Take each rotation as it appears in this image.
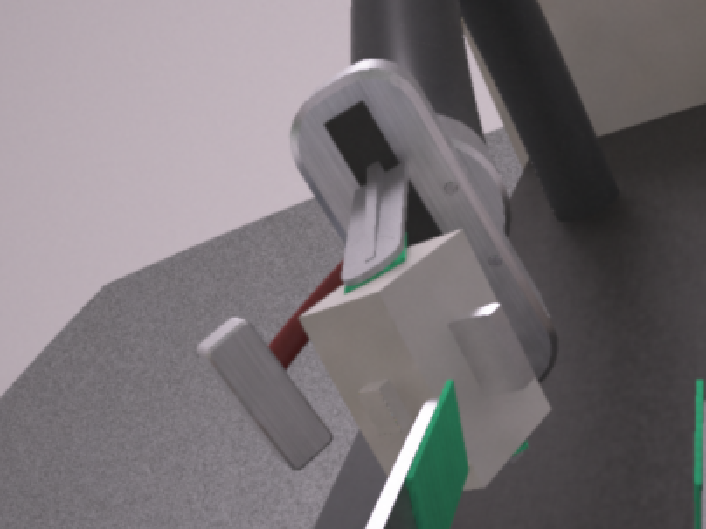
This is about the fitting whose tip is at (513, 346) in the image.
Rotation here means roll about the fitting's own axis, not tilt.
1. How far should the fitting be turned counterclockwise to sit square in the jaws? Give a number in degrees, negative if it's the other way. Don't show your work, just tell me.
8

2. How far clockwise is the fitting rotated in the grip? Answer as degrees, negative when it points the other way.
8
